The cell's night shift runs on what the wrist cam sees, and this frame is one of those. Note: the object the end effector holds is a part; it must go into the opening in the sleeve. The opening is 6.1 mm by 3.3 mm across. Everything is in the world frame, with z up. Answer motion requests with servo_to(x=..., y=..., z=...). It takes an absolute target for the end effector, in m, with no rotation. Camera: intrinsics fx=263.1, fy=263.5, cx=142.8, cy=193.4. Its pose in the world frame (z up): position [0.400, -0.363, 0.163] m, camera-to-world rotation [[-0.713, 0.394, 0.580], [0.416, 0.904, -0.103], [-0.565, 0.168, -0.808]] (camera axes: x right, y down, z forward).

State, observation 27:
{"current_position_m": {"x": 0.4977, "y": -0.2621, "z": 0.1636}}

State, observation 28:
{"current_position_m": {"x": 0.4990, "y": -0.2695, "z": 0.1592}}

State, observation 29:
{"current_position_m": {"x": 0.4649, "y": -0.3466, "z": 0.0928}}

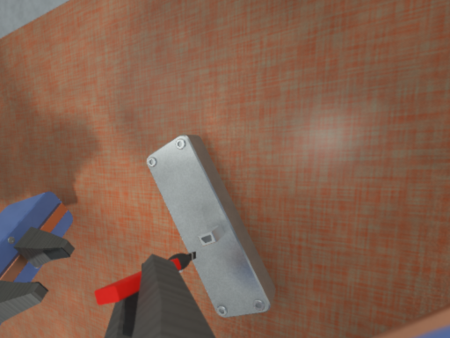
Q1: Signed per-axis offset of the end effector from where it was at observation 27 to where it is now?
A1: {"x": -0.0328, "y": -0.0845, "z": -0.0708}
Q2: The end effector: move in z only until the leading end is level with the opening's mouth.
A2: servo_to(x=0.4649, y=-0.3466, z=0.0682)
